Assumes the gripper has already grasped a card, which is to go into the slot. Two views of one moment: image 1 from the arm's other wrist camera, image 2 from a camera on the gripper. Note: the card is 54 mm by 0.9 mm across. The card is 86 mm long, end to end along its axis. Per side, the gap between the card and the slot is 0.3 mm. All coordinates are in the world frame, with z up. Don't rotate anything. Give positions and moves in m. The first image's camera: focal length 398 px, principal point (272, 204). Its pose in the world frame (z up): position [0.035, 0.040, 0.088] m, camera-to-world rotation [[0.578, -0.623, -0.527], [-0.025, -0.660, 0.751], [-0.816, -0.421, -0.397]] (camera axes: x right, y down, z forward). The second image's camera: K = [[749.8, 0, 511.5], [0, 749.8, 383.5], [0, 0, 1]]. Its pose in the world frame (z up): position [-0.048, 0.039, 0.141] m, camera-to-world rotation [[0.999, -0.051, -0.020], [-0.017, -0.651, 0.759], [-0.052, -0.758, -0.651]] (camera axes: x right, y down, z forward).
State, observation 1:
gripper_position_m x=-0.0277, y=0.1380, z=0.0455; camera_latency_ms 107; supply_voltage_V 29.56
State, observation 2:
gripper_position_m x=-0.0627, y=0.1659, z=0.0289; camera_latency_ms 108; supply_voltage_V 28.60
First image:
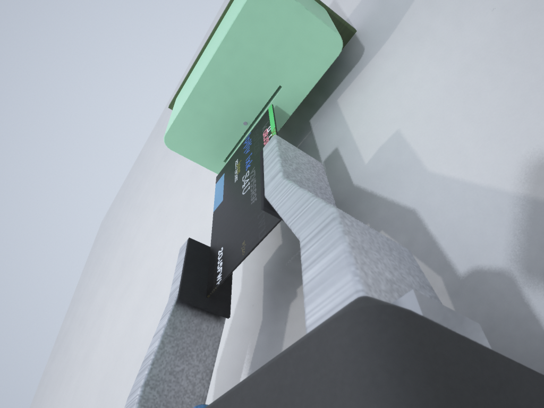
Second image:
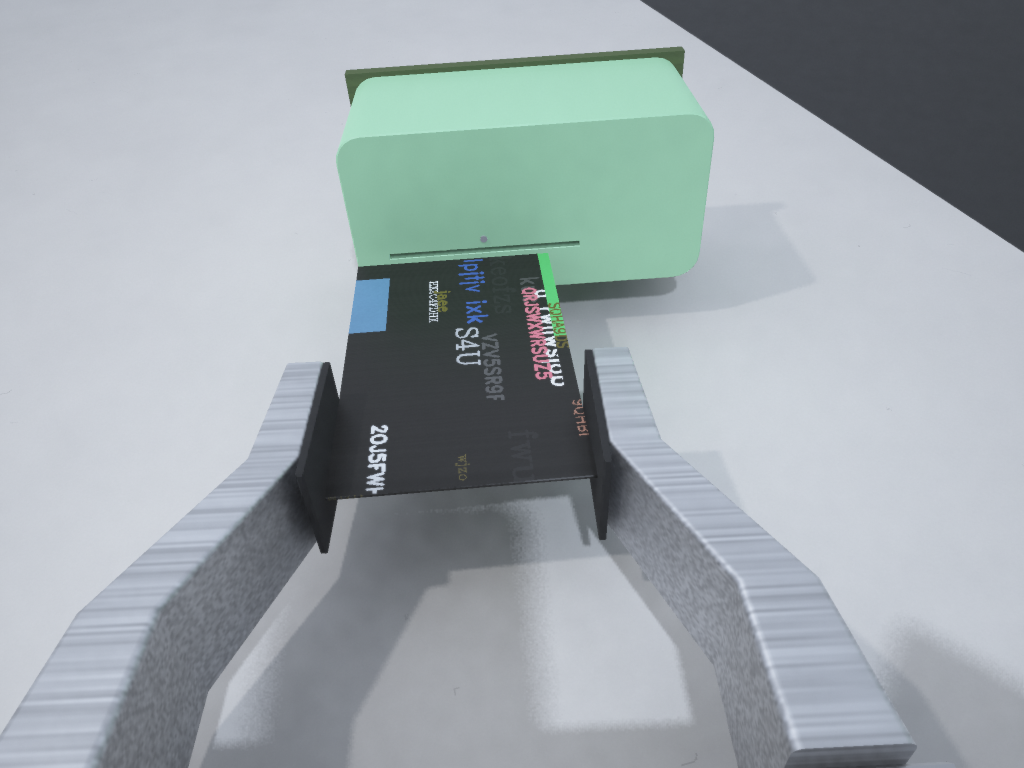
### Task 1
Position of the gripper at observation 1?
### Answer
x=-0.0277, y=0.1380, z=0.0455
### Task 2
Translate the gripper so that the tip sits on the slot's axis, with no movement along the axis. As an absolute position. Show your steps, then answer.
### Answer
Now at x=-0.0627, y=0.1659, z=0.0289
Move by x=0.0090, y=0.0003, z=0.0007
x: -0.0627 + 0.0090 = -0.0537
y: 0.1659 + 0.0003 = 0.1662
z: 0.0289 + 0.0007 = 0.0296
Answer: x=-0.0537, y=0.1662, z=0.0296
